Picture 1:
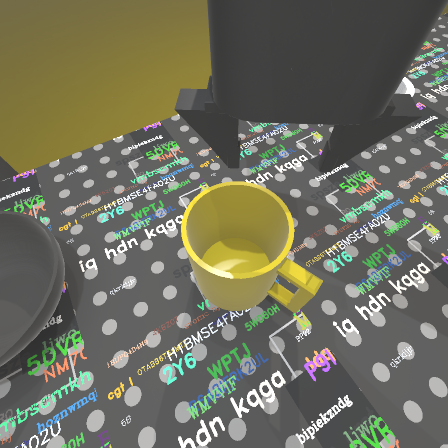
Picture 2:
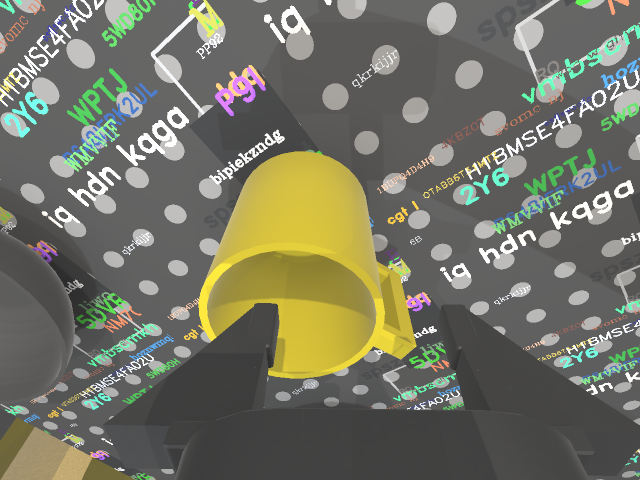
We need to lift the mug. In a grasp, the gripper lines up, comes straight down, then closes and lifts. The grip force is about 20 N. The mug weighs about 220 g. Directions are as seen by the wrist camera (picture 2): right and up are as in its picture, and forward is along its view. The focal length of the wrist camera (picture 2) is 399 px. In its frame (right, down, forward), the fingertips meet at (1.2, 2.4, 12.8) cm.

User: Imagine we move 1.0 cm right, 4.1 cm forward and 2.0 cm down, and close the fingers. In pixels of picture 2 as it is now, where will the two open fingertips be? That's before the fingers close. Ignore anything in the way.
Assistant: (312, 343) and (433, 344)

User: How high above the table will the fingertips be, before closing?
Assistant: 9.5 cm

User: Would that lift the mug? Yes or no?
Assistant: No

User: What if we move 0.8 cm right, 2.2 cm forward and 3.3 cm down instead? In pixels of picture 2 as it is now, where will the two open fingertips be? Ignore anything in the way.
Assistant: (306, 390) and (443, 391)

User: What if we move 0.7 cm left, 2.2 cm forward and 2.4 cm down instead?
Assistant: (266, 365) and (402, 366)
